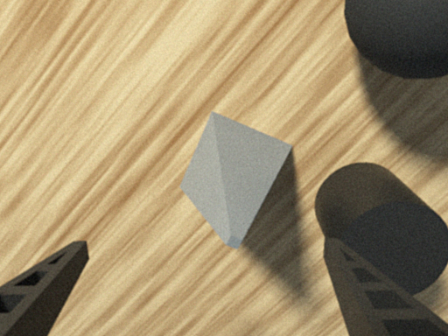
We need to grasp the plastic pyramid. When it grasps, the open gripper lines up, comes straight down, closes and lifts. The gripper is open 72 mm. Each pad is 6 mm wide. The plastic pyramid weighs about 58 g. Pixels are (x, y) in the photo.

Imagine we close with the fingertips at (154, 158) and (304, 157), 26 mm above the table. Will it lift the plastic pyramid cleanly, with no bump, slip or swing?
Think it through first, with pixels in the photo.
Way in: clear.
The fingers overlap it by 28 mm from their tips.
They meet a corner or a slope.
That's too steep for friction to hold.
Answer: No.
